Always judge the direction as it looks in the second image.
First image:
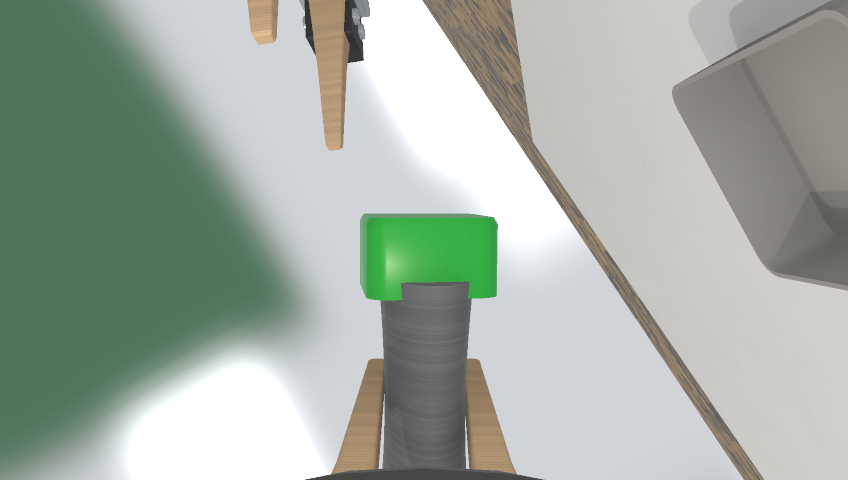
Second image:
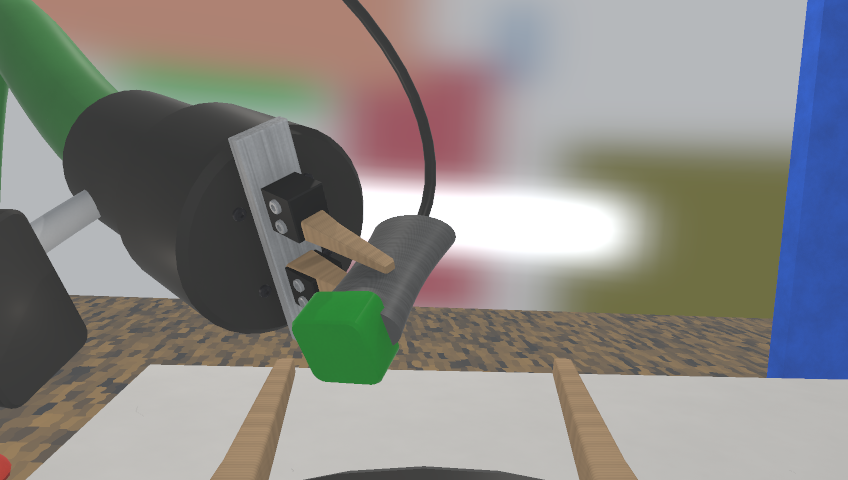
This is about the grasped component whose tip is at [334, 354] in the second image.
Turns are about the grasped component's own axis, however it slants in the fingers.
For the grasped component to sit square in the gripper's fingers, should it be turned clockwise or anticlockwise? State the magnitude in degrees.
Clockwise, 9 degrees
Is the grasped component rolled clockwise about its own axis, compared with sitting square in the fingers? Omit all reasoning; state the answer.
No
